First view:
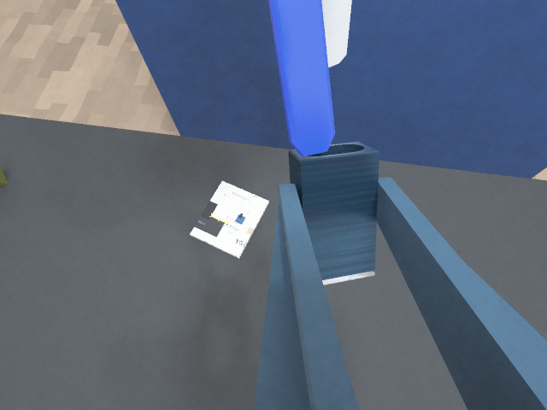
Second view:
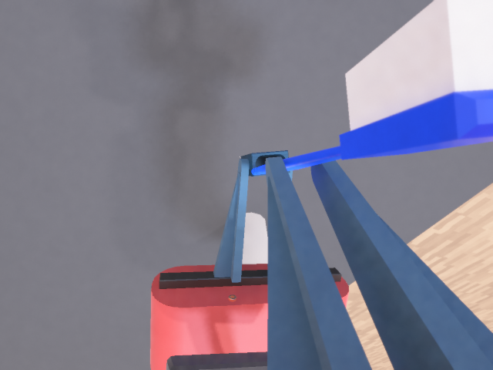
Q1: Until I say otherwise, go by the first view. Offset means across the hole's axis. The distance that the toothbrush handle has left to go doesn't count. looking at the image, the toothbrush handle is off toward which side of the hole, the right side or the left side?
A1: the left side

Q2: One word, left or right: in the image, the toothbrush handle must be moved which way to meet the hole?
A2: right

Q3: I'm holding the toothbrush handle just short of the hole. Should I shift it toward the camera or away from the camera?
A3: I should shift it away from the camera.

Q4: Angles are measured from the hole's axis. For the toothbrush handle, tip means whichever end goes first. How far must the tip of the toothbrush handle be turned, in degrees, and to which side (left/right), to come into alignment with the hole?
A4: 5 degrees, left

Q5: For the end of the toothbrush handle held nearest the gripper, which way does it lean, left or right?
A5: left

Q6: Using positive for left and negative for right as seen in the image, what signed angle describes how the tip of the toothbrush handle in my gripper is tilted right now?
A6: -5°
